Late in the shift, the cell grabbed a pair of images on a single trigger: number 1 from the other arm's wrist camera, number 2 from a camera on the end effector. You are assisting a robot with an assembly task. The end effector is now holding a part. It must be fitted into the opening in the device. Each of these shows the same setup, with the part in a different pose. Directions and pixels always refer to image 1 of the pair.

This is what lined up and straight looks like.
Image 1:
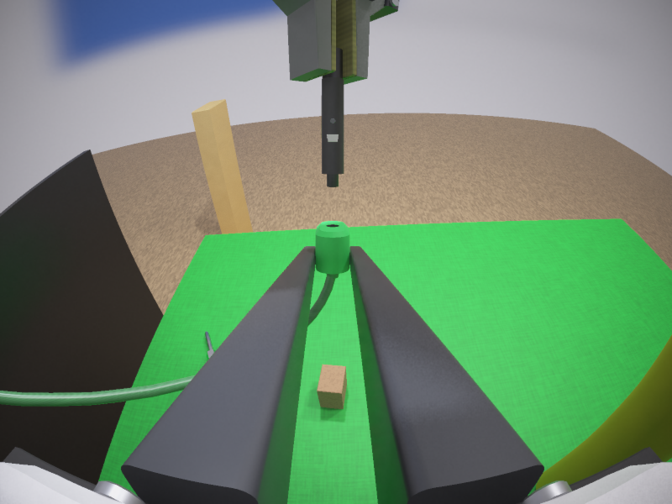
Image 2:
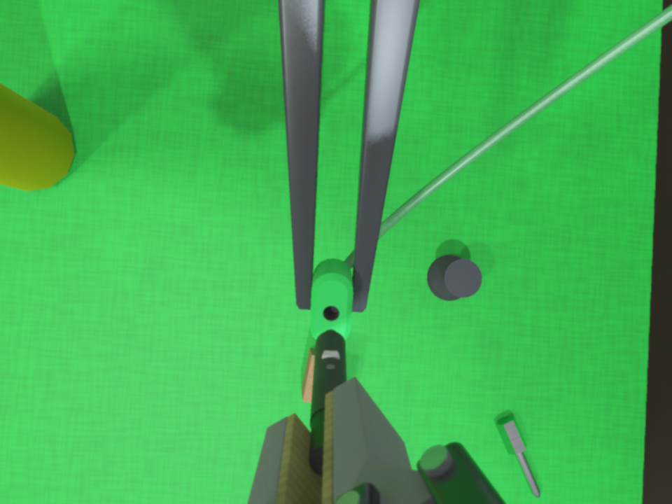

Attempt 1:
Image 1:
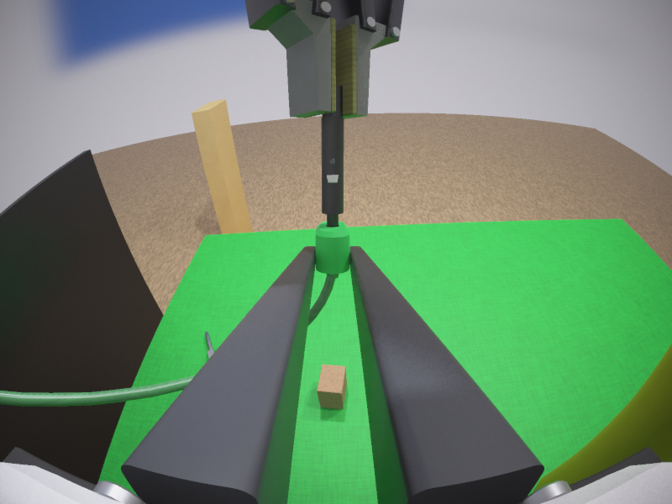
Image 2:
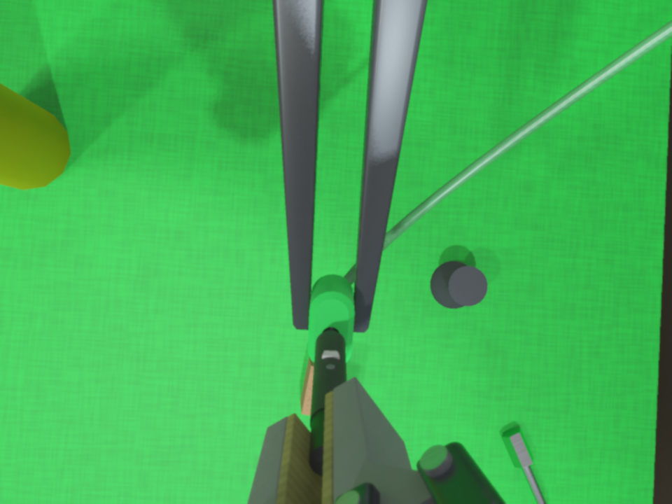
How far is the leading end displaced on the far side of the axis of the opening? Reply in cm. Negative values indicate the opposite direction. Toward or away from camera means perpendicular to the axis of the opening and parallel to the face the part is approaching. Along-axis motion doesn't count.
0.01
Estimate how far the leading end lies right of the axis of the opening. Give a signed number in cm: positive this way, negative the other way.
0.00
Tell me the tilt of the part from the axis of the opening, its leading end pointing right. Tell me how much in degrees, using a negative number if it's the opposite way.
0
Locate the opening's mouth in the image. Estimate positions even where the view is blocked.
(332, 225)
